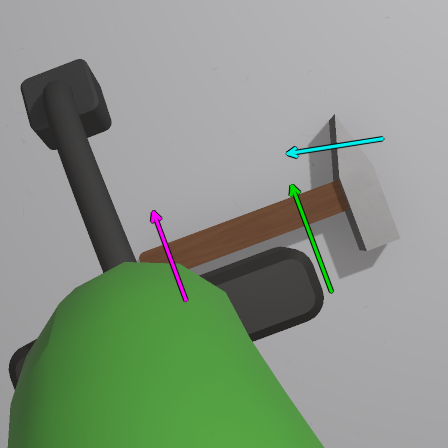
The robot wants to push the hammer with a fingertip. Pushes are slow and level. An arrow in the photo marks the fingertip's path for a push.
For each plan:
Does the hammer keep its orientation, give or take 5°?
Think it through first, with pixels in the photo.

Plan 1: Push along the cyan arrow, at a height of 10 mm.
Center of mass: [349, 197]
Path: [382, 138] to [288, 153]
Looking along the push, its line passes 36 mm right of the center of mass.
Pushing on the right turns it counterclockwise.
Answer: No
